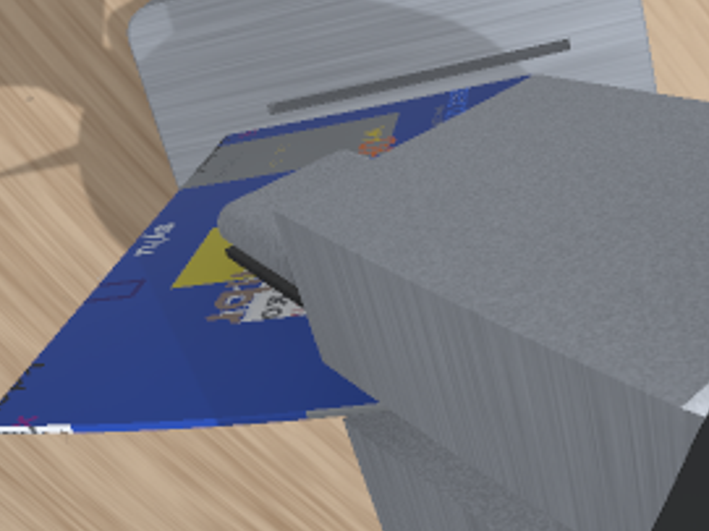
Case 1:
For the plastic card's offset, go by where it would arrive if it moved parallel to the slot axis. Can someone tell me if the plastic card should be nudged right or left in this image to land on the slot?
It should be nudged right.
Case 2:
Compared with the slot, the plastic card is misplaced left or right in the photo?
Left
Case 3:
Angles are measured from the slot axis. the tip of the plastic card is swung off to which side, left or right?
right
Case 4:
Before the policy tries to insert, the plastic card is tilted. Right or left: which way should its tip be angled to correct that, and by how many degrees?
Left, 4 degrees
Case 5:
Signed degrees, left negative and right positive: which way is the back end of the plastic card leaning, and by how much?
-4°
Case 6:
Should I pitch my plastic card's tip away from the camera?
No.
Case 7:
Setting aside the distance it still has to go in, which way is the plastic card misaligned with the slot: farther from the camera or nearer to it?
Farther
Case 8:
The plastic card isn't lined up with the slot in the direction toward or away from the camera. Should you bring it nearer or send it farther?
Nearer
